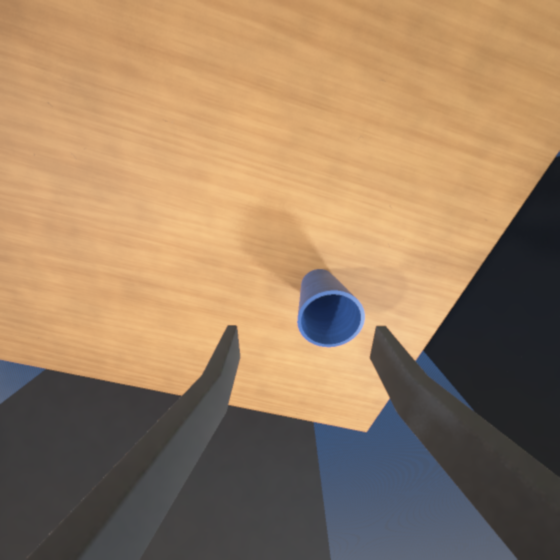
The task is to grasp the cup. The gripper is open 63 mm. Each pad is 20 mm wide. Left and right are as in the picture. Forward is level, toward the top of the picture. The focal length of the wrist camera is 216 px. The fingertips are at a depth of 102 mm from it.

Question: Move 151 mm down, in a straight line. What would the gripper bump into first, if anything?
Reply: Nothing

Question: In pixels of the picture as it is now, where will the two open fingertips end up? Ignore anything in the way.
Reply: [264, 252] and [321, 252]

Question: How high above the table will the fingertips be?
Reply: 16 mm
